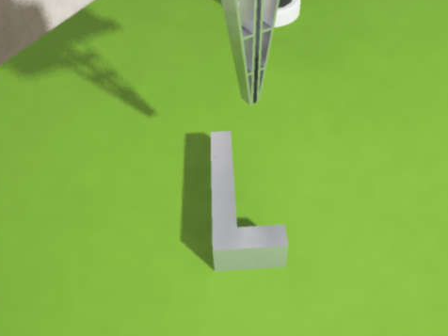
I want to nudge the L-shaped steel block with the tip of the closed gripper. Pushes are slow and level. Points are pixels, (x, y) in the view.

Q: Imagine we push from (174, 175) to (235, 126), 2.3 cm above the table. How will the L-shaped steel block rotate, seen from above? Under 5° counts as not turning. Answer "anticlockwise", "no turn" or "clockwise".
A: clockwise
